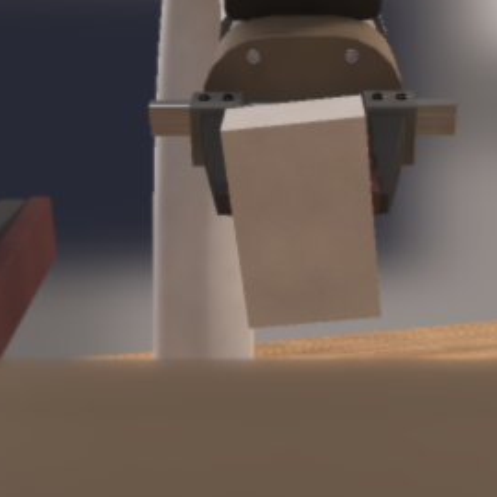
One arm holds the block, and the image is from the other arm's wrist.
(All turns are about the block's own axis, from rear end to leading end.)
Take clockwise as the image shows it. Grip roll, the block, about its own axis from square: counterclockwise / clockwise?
Counterclockwise
